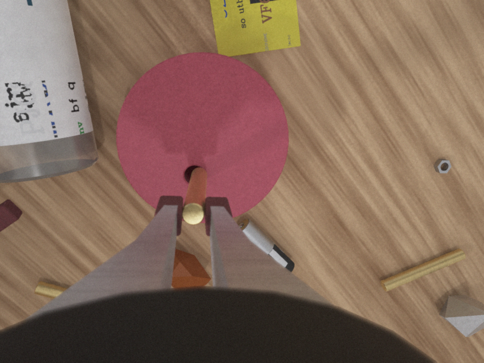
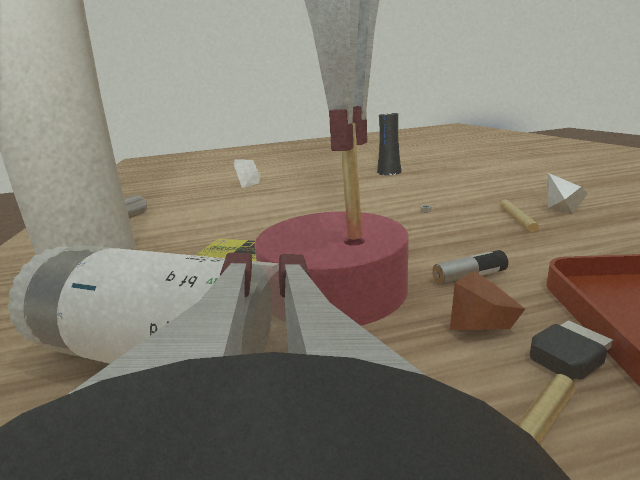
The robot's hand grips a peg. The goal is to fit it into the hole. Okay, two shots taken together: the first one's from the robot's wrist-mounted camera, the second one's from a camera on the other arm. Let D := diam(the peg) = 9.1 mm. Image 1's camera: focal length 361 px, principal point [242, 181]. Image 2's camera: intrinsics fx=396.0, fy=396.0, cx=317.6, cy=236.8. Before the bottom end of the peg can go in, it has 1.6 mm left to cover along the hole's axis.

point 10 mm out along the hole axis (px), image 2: [353, 226]
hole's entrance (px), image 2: [354, 241]
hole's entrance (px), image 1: [194, 175]
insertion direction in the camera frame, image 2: [0.08, 0.93, 0.36]
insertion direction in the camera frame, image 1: [-0.12, -0.25, 0.96]
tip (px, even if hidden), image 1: [199, 175]
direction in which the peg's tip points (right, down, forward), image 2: [0.10, 0.91, 0.40]

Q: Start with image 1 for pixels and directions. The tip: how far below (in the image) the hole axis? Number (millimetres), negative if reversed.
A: -0.6

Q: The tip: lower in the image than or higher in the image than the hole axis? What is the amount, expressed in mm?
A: 0.6 mm higher

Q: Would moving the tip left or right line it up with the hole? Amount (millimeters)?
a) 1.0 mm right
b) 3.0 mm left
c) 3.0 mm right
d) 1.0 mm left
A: b

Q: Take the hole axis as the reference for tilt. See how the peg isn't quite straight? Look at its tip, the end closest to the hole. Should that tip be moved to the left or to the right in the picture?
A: Left

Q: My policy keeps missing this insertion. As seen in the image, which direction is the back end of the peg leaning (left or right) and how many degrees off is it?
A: Left, 3 degrees
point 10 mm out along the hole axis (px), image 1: [194, 179]
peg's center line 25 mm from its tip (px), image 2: [352, 198]
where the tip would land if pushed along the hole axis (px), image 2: [355, 239]
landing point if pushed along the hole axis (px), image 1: [199, 174]

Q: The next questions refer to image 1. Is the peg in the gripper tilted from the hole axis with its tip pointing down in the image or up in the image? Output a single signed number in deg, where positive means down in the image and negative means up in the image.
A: 0

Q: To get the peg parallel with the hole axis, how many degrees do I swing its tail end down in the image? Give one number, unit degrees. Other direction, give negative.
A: 0
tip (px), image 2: [355, 237]

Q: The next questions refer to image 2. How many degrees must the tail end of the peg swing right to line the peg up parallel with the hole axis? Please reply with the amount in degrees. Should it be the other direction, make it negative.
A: 1
